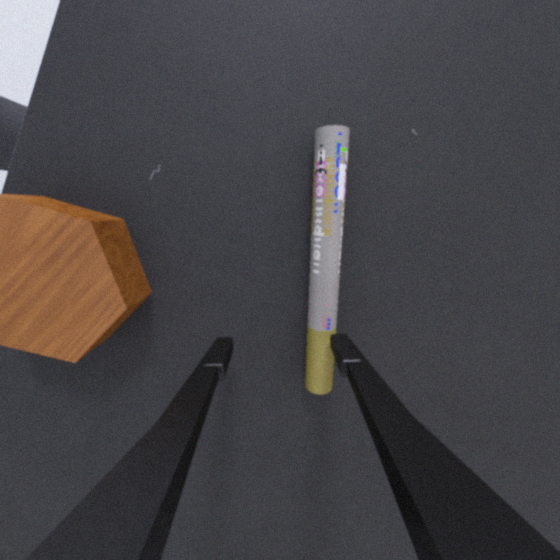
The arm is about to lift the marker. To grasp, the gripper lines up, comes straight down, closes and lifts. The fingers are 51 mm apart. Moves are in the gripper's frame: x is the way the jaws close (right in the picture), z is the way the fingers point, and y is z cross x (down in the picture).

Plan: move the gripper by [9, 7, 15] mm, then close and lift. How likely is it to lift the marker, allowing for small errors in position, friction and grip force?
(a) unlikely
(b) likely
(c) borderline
b

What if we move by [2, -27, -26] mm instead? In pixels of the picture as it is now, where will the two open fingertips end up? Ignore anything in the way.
[222, 315] and [347, 312]

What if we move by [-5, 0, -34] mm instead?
[208, 384] and [333, 380]

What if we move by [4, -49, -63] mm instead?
[194, 288] and [398, 282]
